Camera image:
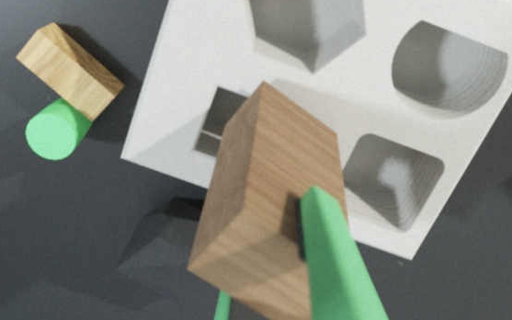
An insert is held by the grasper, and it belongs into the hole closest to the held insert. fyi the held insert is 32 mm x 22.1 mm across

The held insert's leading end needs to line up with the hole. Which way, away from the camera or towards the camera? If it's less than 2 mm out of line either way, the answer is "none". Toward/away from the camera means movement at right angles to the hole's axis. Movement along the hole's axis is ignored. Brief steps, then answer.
Tip at [280, 129], hole at [252, 137]
Gap along the axis ≈ 3.5 mm
Pushed straight in, it lands at [280, 125]
Its miss has a component of 12.7 px towards the camera
Scale that way ≈ 2.6 px/mm
Offset = 12.7 / 2.6 = 4.9 mm
Answer: away
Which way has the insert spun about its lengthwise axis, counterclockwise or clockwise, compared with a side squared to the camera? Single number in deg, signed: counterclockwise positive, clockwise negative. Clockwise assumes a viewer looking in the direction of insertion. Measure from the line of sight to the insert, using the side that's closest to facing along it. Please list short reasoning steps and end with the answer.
Across its tip, its midline runs from [243, 103] to [316, 154]
Square to the camera, that would run from [234, 126] to [327, 132]
So it's rolled about 35° clockwise
Answer: -35
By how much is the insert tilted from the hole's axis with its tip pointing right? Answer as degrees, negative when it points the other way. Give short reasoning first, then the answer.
Tip at [280, 129]
50 mm back along its center line: [274, 219]
If it were straight, that would be at [282, 201]
The difference has a component of 6.5 px left
At about 3.83 px/mm, that's 6.5 / 3.83 = 1.7 mm
Its back end leans asin(1.7 / 50) = 2° that way, so its tip points right
Answer: +2
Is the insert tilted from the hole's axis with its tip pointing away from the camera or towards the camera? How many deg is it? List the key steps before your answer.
Tip at [280, 129]
50 mm back along its center line: [274, 219]
If it were straight, that would be at [282, 201]
The difference has a component of 18.3 px away from the camera
At about 3.32 px/mm, that's 18.3 / 3.32 = 5.5 mm
Its back end leans asin(5.5 / 50) = 6° that way, so its tip points towards the camera
Answer: towards, 6 degrees
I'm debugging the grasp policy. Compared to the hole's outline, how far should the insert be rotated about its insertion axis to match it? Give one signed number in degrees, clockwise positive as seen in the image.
-17°
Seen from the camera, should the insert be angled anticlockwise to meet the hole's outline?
Yes
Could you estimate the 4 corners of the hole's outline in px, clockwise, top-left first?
[217, 86], [314, 122], [286, 184], [193, 151]
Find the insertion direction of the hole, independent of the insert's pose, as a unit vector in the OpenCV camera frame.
[0.06, -0.37, 0.93]
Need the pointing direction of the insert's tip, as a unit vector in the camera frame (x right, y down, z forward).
[0.09, -0.47, 0.88]
